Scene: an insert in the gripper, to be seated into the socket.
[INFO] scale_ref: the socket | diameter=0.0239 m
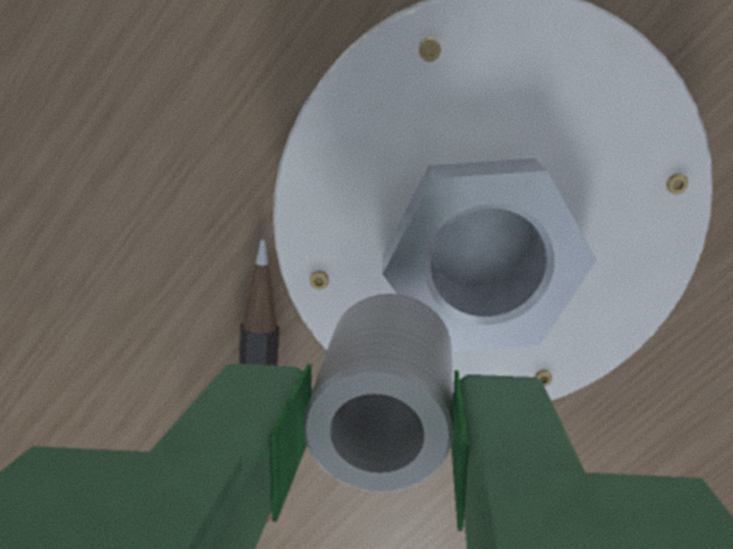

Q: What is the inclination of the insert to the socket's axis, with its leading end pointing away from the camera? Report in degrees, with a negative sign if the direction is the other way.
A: 2.5
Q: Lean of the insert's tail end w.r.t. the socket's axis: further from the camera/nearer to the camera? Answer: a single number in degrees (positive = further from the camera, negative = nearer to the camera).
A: -2.5
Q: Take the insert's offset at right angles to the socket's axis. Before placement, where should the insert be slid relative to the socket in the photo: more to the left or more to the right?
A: It should be slid more to the right.
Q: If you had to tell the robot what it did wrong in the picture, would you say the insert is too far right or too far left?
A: I'd say it's too far left.
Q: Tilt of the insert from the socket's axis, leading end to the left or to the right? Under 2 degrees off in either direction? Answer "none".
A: right
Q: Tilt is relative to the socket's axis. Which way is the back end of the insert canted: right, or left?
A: It's canted left.
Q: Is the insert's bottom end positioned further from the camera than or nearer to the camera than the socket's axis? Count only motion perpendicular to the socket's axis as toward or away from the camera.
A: further
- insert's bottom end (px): [391, 349]
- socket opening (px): [489, 267]
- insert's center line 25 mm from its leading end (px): [379, 421]
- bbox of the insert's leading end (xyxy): [331, 294, 451, 400]
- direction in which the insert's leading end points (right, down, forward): [0.07, -0.42, 0.90]
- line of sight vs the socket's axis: 23.5 degrees
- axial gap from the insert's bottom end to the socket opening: 12.4 mm
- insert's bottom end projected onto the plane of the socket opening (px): [390, 320]
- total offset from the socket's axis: 23.4 mm
